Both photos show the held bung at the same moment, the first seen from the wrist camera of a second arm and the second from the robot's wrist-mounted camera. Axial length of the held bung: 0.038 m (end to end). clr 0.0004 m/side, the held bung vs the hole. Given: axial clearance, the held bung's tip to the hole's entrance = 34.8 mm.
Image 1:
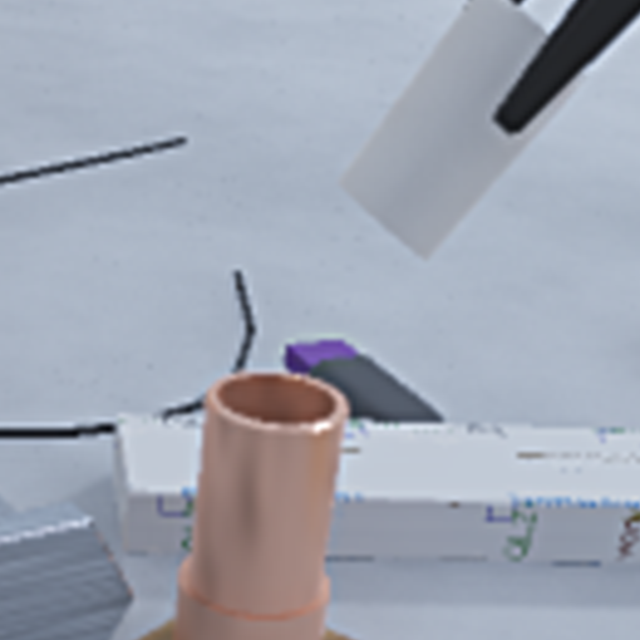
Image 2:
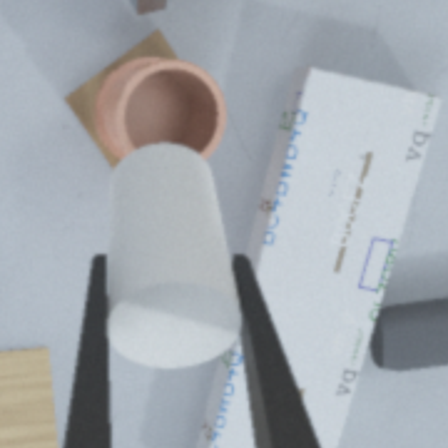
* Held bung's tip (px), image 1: (382, 221)
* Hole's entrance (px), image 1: (277, 398)
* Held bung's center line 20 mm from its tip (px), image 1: (461, 122)
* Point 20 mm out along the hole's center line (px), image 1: (290, 293)
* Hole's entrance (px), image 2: (171, 117)
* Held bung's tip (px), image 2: (160, 184)
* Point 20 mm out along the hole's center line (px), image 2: (185, 120)
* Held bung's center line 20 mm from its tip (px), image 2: (167, 254)
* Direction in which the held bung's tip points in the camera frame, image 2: [0.00, -0.75, 0.66]
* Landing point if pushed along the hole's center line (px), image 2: (140, 169)
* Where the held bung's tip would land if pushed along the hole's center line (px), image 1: (352, 411)
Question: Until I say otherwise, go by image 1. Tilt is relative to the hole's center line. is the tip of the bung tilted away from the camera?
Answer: no
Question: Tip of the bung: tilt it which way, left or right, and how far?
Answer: 32° to the right
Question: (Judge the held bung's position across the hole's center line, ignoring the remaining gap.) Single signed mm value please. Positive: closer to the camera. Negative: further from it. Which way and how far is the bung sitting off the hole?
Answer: 1.6
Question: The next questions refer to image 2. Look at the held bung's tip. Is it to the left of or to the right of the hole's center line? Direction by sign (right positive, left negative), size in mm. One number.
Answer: -7.3
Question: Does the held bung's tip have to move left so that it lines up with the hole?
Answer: No
